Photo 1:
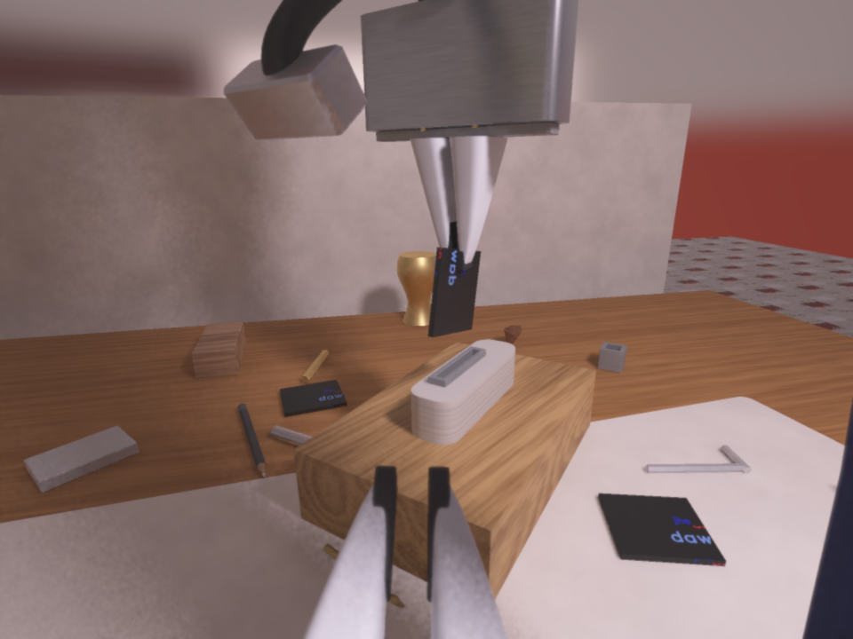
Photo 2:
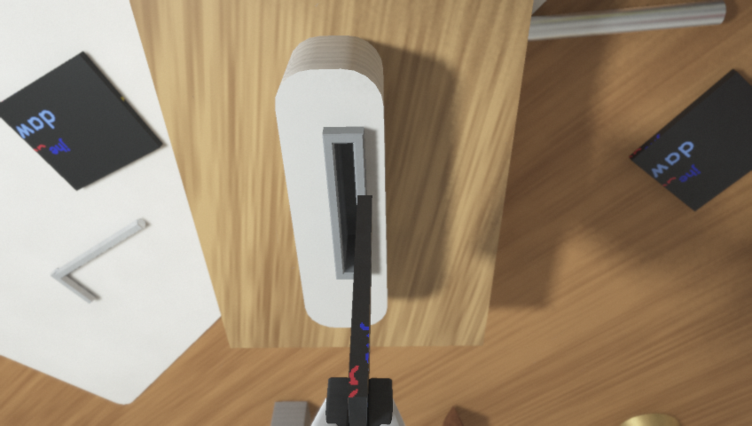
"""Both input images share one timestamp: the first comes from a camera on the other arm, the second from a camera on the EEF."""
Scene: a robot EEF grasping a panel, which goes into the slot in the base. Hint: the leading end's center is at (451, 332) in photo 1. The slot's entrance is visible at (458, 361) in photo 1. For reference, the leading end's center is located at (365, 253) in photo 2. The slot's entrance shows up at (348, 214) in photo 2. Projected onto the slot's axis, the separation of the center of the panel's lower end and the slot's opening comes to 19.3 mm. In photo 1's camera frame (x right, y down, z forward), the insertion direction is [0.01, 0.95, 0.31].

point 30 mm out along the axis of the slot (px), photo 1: (459, 318)
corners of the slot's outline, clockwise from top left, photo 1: (435, 375), (472, 348), (479, 349), (443, 377)
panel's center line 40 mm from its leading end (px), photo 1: (458, 272)
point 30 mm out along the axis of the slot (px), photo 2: (343, 278)
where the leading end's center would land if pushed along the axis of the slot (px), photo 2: (366, 214)
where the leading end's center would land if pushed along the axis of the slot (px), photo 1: (451, 359)

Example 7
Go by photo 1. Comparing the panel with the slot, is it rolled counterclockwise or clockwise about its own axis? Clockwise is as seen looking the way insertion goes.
clockwise

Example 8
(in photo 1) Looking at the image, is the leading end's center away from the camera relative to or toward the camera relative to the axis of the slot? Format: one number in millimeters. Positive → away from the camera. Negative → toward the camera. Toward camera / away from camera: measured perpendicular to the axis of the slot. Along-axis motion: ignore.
2.9

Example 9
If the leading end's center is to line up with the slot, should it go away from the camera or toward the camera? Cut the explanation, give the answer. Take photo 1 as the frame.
toward

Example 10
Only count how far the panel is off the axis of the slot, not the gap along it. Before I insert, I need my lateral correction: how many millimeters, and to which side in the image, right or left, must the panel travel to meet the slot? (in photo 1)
5.2 mm, right

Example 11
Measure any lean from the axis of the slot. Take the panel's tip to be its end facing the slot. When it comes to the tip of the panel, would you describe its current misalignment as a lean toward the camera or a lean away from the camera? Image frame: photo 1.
Toward

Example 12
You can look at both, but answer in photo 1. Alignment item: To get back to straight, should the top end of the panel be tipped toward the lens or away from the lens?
The top end should be tipped 10° toward the lens.
